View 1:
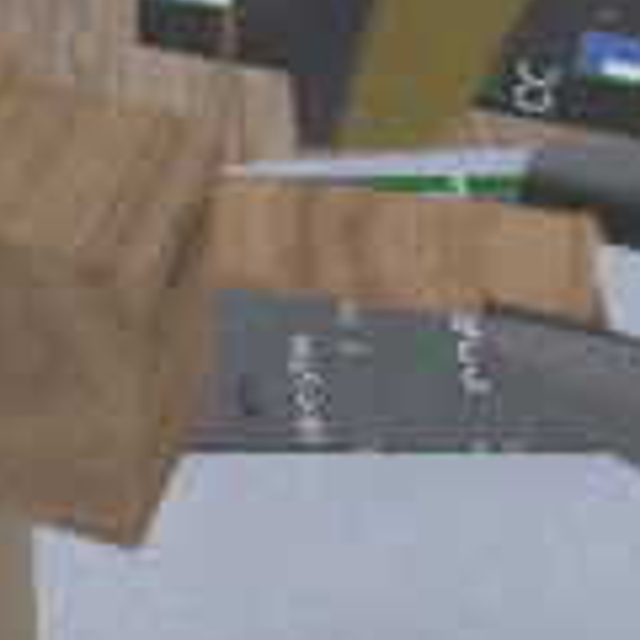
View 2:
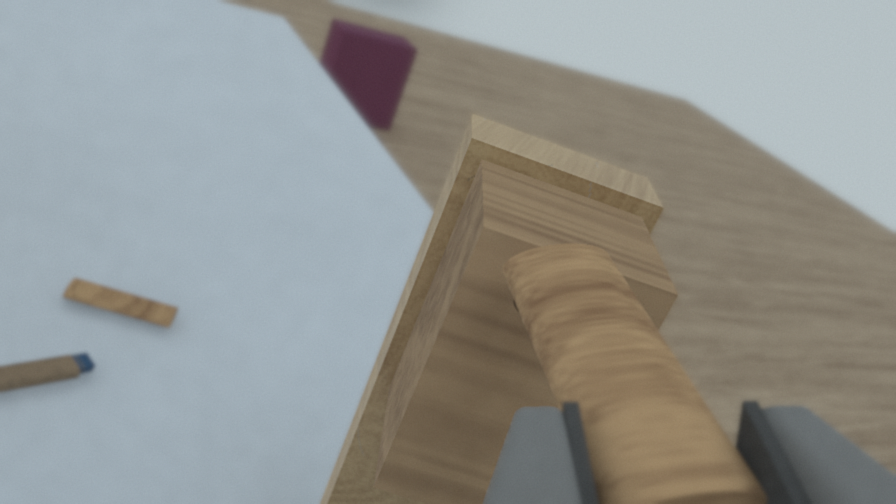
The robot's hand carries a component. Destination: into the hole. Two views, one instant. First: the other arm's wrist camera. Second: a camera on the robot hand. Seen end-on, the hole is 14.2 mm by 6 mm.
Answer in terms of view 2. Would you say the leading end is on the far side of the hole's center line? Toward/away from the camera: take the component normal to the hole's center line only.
no
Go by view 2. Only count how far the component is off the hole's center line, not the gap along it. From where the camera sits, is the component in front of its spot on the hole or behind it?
in front
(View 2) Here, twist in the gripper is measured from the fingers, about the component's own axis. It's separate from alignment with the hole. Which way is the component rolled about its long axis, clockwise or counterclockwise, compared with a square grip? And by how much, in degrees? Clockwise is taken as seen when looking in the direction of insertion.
0°
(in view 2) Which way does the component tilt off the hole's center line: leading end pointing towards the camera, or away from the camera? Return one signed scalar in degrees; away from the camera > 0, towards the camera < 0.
-6
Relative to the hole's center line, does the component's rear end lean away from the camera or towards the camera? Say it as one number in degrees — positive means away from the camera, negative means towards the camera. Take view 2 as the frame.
6
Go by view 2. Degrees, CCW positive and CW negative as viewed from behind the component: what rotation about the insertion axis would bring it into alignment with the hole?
-22°
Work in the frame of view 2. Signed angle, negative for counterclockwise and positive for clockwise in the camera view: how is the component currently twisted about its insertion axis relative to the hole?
-22°
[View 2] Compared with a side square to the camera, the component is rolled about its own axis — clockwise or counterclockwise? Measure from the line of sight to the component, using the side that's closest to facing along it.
clockwise
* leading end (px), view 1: (213, 227)
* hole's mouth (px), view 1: (186, 246)
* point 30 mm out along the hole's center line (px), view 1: (438, 311)
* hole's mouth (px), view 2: (562, 315)
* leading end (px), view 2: (556, 264)
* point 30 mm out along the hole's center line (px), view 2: (590, 459)
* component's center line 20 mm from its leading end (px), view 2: (607, 358)
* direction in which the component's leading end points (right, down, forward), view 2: [-0.15, -0.49, 0.86]
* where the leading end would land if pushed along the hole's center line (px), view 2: (553, 248)
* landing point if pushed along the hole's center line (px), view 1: (174, 217)
